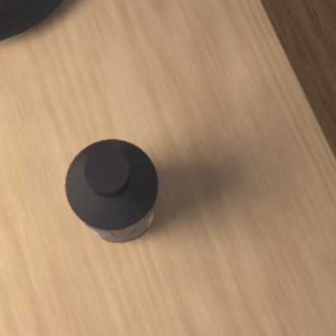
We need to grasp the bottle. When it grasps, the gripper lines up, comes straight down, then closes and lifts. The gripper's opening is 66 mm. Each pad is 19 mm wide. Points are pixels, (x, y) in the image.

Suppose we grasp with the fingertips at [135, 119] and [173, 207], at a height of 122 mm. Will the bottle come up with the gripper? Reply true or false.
false
